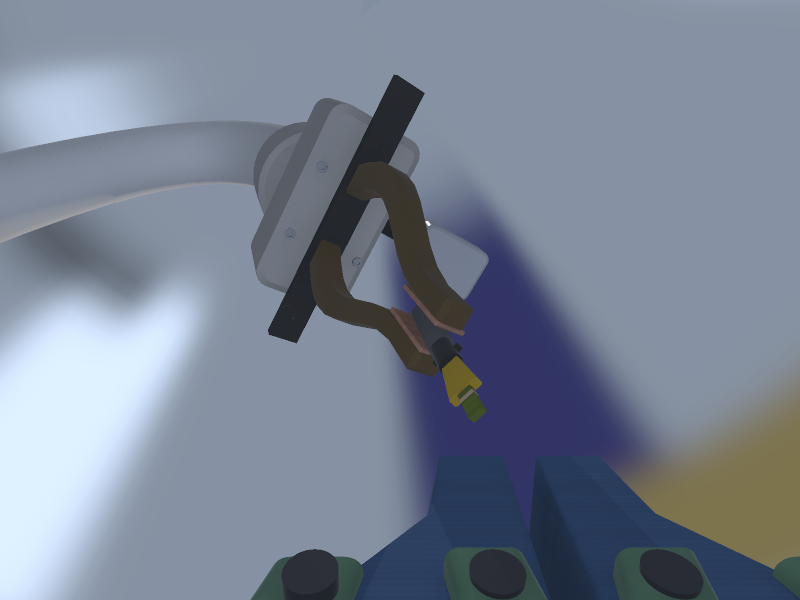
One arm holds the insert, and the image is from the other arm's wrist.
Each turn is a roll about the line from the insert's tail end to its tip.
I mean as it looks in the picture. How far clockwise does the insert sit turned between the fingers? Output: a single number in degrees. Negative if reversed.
18

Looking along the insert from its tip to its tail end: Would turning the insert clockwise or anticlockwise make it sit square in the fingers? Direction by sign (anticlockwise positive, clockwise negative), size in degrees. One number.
18

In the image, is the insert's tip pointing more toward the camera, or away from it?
Toward
